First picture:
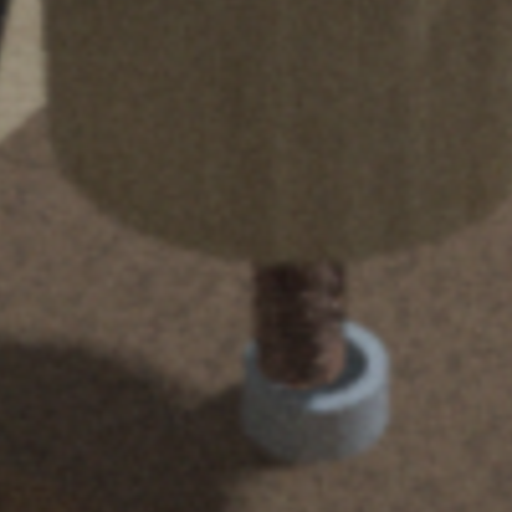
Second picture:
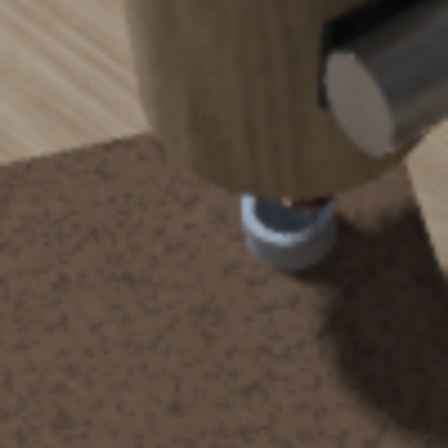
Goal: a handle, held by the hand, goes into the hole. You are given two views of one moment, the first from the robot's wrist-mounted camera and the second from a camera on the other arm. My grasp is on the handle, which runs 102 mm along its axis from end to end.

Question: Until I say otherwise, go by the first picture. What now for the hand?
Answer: Shift the handle 1.0 mm to the right and 2.2 mm further from the camera. Then push it straight in.
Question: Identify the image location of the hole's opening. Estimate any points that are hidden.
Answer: [314, 362]
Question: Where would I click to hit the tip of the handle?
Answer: [299, 361]
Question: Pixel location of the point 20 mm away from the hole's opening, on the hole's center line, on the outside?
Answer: [314, 120]
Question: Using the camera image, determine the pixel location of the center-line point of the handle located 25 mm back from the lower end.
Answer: [297, 44]
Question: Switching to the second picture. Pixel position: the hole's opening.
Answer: [287, 205]
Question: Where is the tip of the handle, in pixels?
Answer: [308, 189]
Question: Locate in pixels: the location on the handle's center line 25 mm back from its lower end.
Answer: [290, 42]
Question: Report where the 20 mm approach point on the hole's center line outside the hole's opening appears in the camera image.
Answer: [271, 91]
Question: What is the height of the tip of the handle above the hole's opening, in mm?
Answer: 2.0 mm
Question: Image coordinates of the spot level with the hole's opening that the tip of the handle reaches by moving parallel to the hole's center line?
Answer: [309, 200]
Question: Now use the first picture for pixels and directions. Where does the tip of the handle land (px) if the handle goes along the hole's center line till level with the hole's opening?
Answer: [299, 383]
